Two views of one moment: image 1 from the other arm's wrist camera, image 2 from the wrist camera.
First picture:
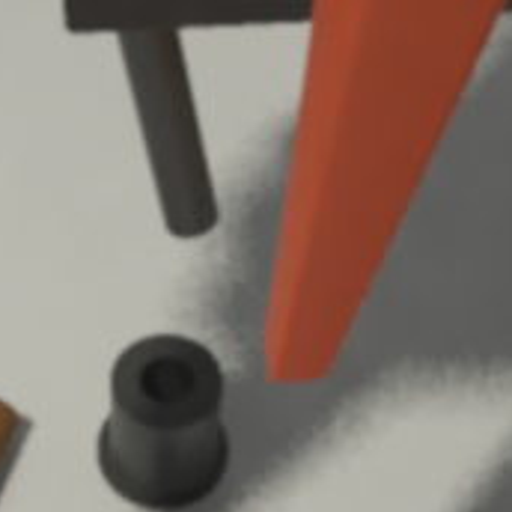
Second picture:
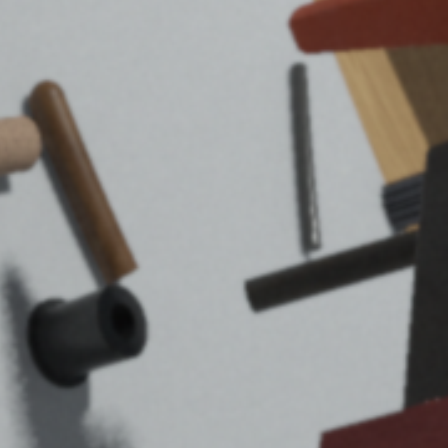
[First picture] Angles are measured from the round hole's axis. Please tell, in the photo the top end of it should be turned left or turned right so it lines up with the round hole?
right
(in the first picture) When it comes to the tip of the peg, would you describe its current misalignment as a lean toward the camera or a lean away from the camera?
Toward
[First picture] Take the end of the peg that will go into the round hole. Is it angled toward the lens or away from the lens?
Toward the lens
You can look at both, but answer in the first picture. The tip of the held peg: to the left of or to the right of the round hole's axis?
right
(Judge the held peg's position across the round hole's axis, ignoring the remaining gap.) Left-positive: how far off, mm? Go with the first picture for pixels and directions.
-2 mm
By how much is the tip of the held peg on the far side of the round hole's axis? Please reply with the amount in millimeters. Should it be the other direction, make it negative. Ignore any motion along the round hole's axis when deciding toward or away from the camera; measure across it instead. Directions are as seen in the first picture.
3
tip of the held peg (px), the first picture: (191, 219)
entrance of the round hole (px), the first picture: (166, 379)
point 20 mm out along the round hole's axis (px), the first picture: (172, 293)
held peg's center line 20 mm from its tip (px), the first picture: (160, 84)
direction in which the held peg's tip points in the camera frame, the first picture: [0.25, 0.61, 0.75]
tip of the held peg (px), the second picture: (250, 296)
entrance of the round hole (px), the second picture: (124, 320)
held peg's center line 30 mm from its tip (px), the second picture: (404, 250)
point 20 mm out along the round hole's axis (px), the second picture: (198, 295)
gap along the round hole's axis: 31 mm
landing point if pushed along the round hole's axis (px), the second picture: (129, 336)
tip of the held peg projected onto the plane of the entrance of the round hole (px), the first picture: (180, 362)
